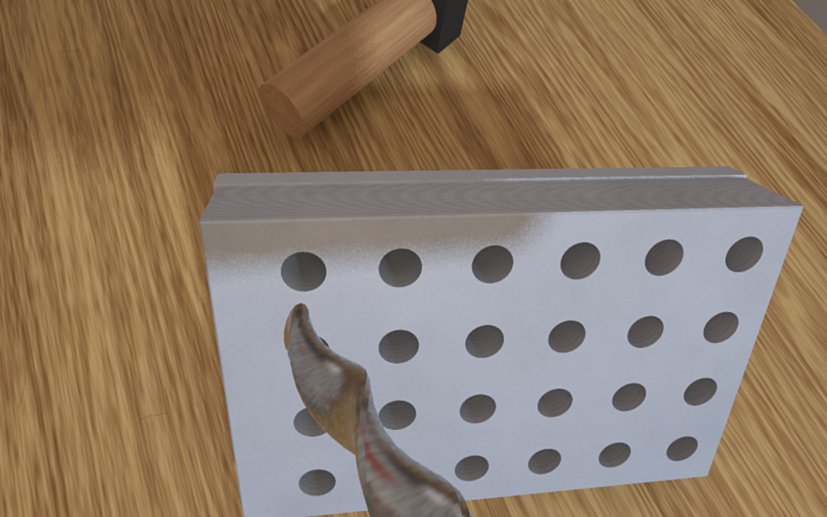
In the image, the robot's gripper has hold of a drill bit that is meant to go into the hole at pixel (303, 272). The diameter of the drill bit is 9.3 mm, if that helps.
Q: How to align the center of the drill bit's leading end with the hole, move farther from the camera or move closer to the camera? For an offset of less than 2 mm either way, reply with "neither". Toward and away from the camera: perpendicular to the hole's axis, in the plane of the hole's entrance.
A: farther
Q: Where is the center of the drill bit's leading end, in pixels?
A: (296, 329)
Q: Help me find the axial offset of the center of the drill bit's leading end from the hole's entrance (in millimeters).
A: 34.3
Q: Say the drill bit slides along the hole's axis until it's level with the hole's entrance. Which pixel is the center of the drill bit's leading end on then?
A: (303, 239)
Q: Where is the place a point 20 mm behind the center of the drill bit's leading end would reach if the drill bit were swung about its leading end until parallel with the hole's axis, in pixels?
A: (290, 417)
